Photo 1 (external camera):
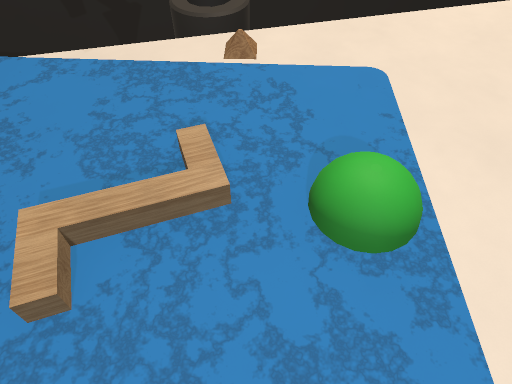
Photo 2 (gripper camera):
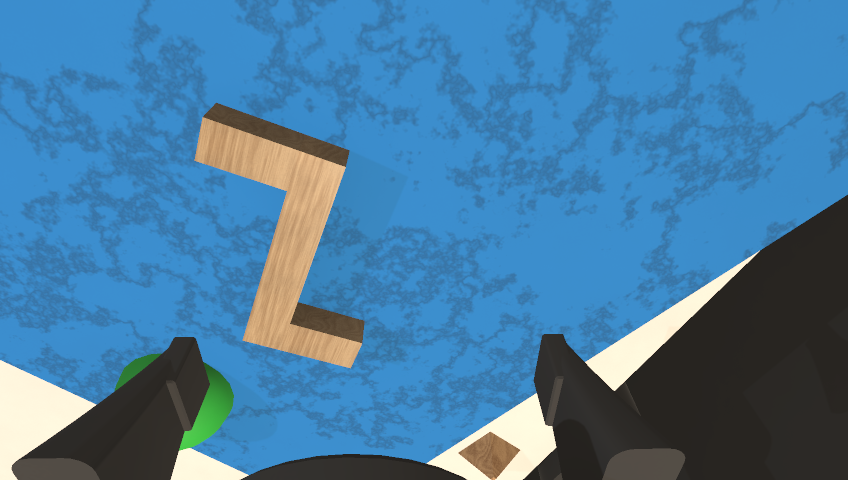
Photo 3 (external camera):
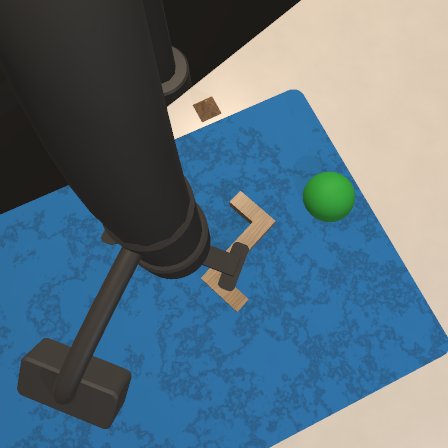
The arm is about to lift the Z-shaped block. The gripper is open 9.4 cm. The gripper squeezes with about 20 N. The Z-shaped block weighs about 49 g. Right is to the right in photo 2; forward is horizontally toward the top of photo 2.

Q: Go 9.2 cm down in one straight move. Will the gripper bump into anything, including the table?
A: No
